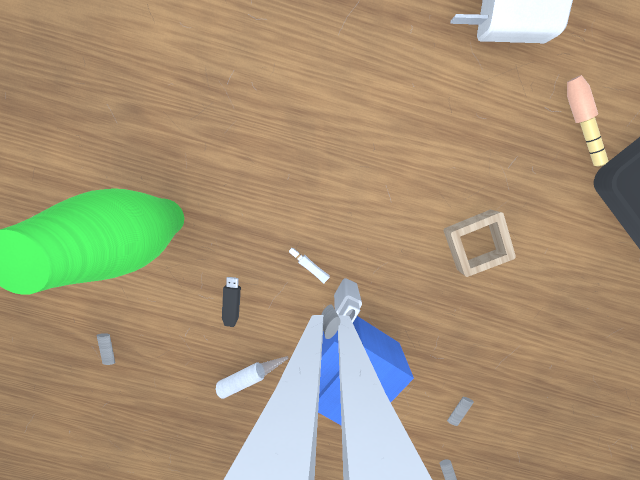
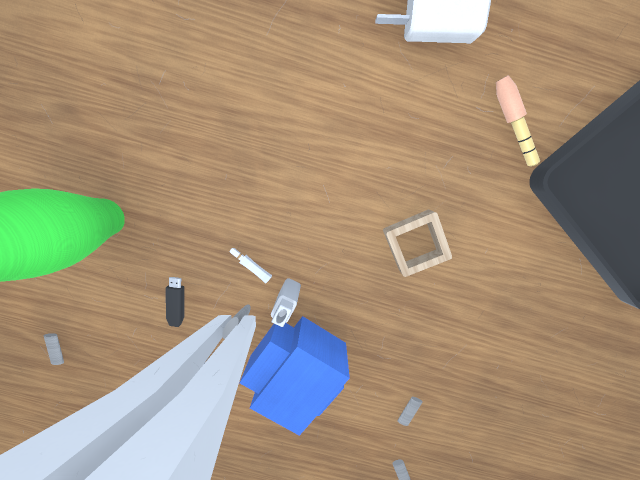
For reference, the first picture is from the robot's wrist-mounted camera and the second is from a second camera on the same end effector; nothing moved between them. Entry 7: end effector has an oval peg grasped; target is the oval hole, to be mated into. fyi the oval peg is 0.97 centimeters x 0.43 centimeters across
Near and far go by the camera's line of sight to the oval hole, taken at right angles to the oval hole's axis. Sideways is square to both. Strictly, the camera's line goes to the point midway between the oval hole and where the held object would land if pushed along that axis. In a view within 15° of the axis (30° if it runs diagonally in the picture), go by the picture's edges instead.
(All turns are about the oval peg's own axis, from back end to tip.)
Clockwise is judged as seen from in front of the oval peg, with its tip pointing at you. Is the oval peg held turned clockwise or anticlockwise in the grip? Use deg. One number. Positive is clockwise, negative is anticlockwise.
-31
